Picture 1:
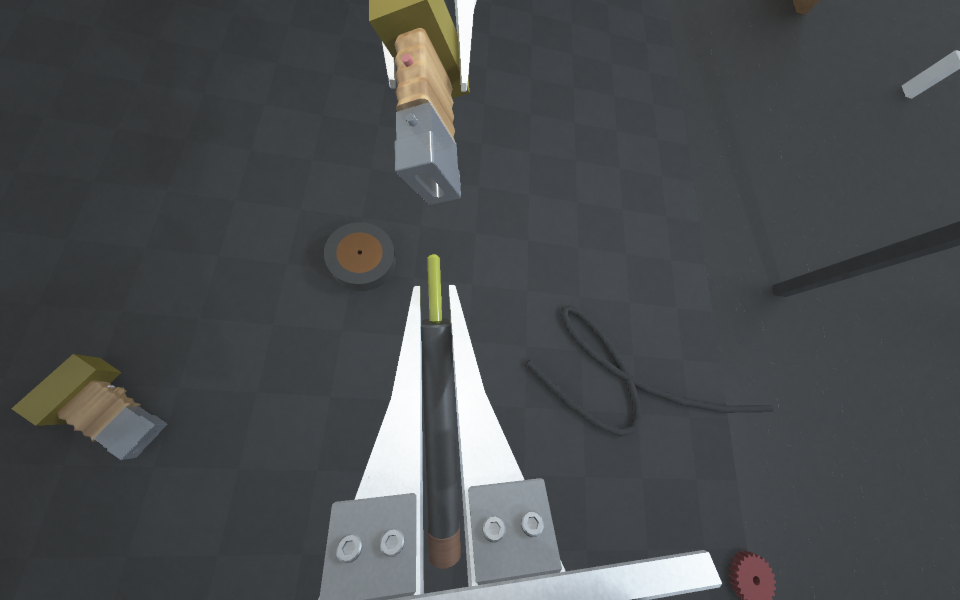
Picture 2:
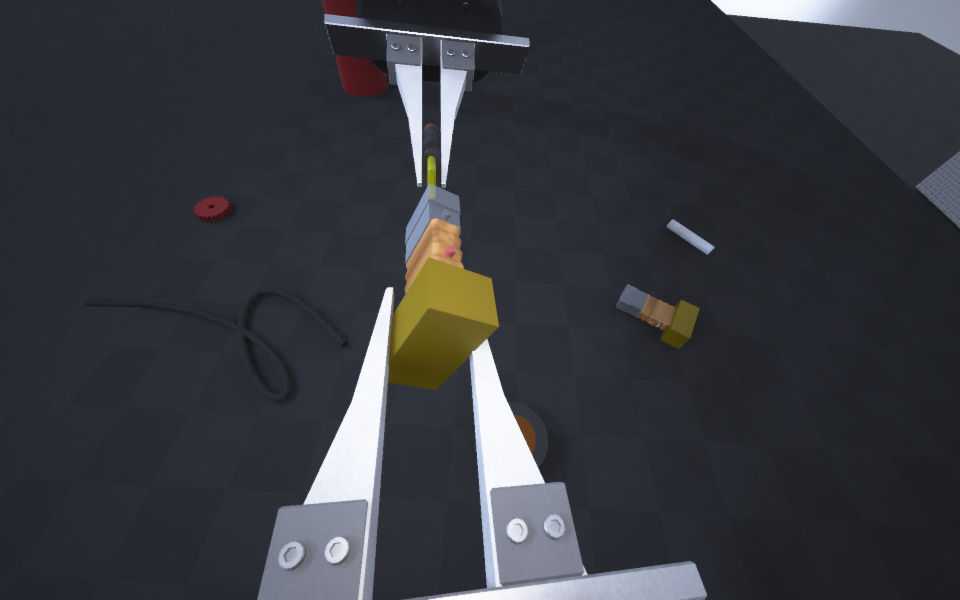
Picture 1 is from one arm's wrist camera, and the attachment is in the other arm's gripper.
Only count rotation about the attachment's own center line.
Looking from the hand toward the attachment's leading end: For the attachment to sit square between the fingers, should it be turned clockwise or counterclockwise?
counterclockwise

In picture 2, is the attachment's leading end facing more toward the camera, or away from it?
away
